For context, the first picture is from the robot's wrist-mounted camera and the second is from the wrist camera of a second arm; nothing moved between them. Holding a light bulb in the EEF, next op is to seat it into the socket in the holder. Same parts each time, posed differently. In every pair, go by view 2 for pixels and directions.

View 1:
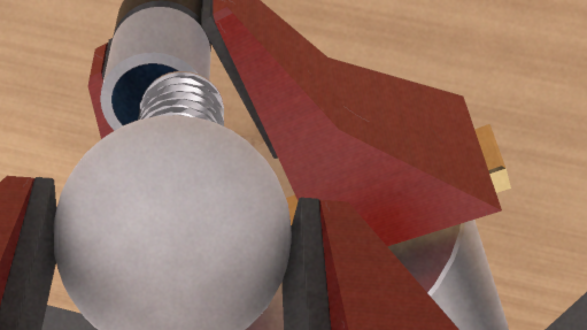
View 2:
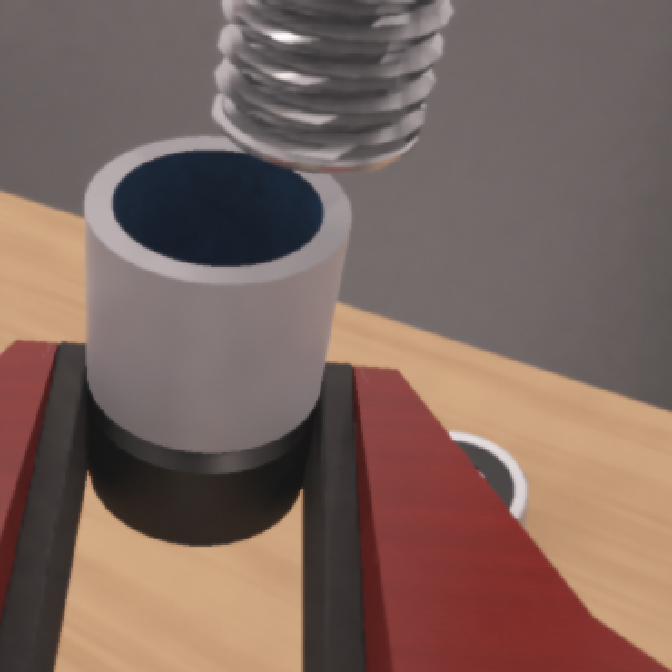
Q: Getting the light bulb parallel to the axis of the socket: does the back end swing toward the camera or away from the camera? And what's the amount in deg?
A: Toward, 2 degrees
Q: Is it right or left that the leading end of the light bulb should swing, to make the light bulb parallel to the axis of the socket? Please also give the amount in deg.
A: Right, 1 degree
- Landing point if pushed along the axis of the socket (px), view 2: (303, 208)
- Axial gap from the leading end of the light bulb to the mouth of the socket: 5.3 mm

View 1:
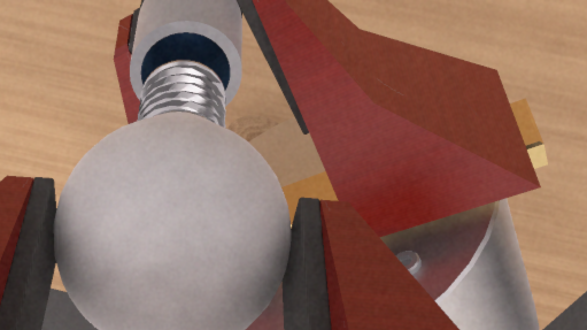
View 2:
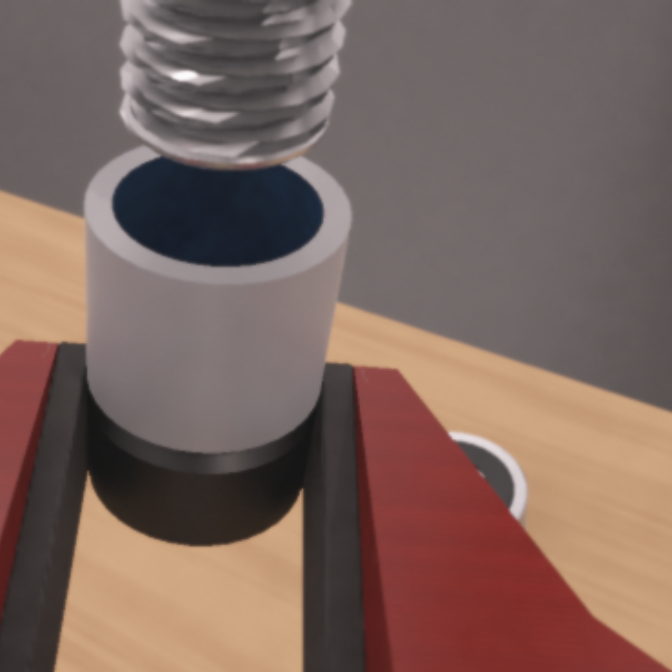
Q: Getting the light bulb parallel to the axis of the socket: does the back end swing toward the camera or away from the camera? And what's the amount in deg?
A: 0 degrees
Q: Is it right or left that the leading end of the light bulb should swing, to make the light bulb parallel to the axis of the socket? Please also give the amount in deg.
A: 0 degrees
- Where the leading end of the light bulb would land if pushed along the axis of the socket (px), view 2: (217, 204)
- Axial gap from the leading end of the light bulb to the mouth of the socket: 5.4 mm

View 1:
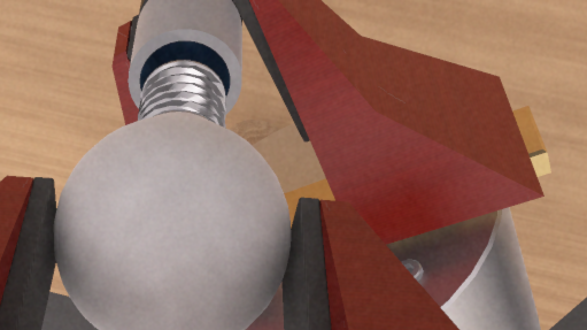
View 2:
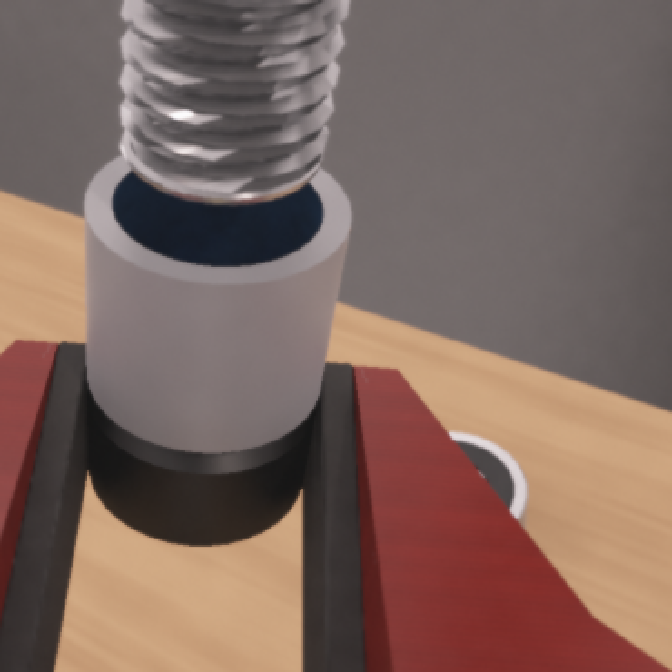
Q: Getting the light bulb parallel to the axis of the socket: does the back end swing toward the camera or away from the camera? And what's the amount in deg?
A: 0 degrees
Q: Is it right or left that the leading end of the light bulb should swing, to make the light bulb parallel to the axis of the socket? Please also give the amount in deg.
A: 0 degrees
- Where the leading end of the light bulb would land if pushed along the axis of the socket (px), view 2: (217, 204)
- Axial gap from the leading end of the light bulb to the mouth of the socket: 3.3 mm
